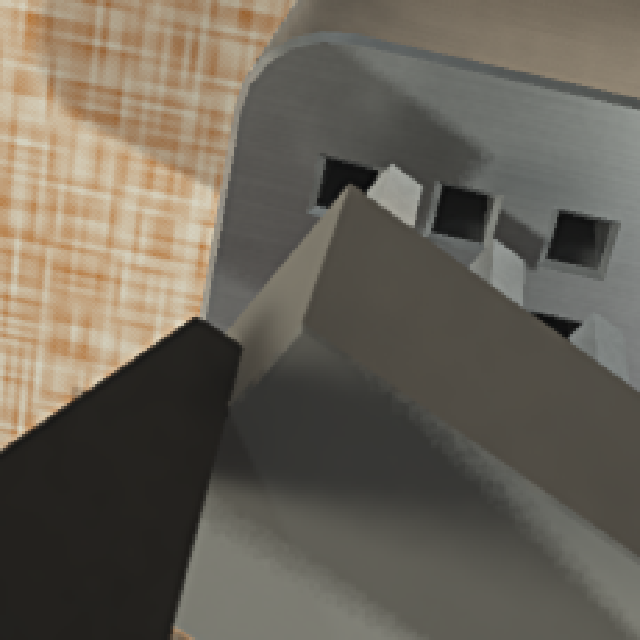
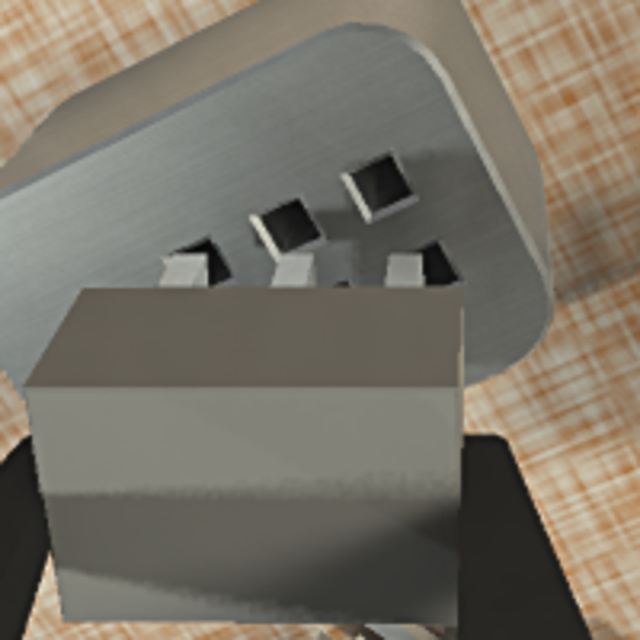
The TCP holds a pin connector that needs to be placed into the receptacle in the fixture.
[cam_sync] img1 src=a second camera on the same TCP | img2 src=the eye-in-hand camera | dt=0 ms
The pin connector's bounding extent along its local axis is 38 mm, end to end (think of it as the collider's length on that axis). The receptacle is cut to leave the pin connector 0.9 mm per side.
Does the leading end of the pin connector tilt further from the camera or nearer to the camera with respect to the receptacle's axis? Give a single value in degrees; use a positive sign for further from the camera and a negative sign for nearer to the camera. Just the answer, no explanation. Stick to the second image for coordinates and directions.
0
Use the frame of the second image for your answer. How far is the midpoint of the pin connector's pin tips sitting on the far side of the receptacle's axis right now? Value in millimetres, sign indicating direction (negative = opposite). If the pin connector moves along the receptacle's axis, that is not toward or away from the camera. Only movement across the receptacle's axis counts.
1.8
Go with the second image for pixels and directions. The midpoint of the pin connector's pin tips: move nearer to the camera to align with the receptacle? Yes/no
Yes
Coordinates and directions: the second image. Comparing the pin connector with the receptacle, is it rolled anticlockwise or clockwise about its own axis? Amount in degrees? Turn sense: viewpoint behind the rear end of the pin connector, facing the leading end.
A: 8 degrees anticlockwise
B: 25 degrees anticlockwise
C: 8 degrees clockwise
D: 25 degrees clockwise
D
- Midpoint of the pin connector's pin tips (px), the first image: [458, 305]
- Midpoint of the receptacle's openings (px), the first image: [449, 269]
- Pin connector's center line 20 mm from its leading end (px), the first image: [441, 438]
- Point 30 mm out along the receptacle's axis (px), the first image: [422, 458]
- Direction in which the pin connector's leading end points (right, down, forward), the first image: [0.08, -0.33, 0.94]
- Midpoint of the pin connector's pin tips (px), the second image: [301, 317]
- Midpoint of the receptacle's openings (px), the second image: [314, 271]
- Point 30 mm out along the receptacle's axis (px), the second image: [279, 400]
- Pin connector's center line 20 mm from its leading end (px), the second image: [277, 408]
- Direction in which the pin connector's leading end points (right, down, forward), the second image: [0.05, -0.43, 0.90]
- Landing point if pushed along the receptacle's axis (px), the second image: [310, 284]
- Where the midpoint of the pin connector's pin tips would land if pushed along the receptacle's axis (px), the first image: [463, 260]
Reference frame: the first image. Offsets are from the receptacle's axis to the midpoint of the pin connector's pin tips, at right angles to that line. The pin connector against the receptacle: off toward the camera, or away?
toward the camera
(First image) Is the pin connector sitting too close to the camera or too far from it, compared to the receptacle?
Too close
